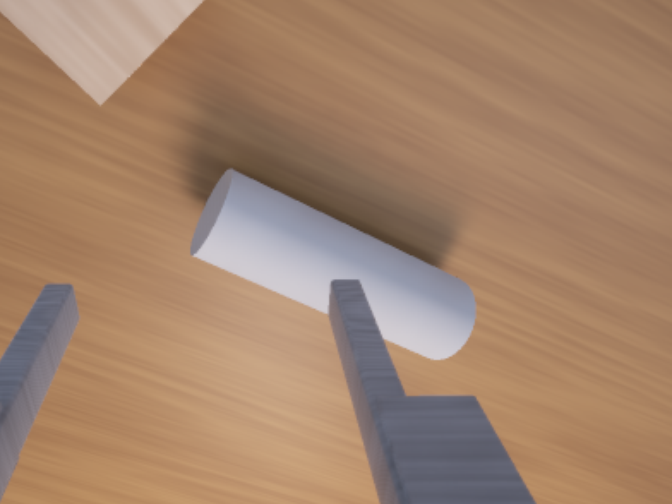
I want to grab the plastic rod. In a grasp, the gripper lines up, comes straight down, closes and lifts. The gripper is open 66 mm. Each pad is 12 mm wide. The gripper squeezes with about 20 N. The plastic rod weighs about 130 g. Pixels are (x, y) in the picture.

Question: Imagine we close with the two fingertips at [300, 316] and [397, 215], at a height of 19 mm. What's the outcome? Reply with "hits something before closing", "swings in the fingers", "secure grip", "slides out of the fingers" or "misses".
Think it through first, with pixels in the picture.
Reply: Way in: clear.
The fingers overlap it by 20 mm from their tips.
Width at the pads: 40 mm
Once gripped, the pads press on it about 10° from head-on.
Weight: about 130 g
Center of mass: [332, 267], 6 mm horizontally from the middle of where it's gripped
The pads can hold that.
Answer: secure grip
